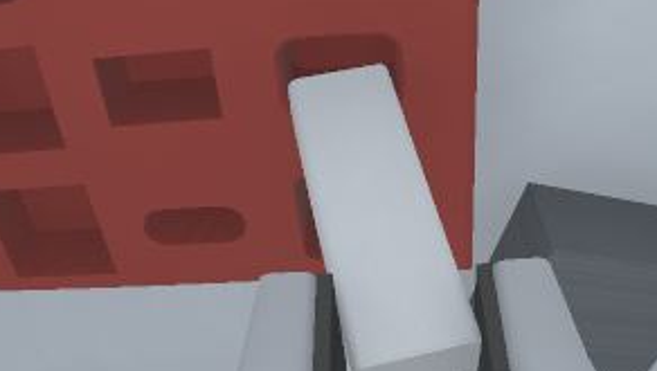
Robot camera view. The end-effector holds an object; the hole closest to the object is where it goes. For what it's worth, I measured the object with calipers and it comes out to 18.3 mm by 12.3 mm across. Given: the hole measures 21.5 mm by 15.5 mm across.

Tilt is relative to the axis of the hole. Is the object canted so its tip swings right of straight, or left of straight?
Left

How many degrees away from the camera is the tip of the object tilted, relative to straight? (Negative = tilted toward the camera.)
-9°

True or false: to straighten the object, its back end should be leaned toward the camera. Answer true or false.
true

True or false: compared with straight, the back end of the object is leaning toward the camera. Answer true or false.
false

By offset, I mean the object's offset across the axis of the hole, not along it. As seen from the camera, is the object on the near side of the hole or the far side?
far

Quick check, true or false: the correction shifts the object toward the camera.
True
